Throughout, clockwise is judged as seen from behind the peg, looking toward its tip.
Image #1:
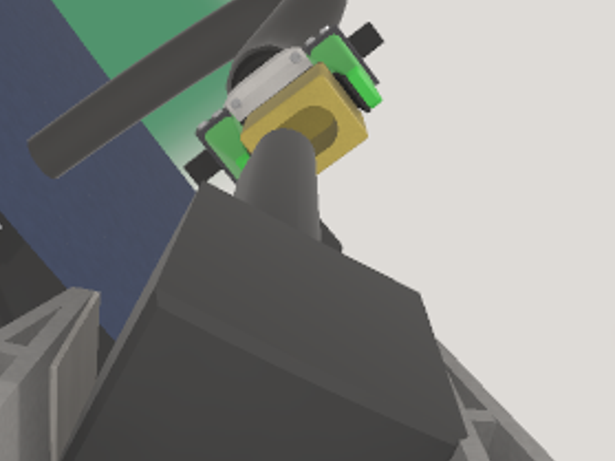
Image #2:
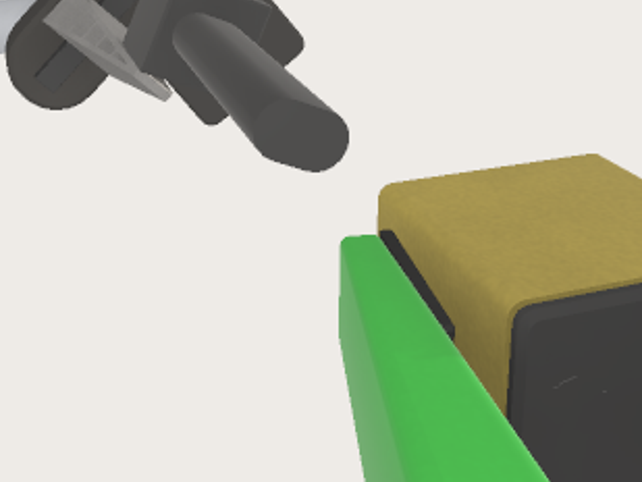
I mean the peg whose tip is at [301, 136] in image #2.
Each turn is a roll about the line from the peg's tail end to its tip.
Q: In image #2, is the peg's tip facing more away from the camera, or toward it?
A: toward
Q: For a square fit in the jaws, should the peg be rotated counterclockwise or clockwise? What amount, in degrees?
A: counterclockwise, 21°
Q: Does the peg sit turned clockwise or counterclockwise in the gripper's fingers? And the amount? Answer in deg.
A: clockwise, 21°
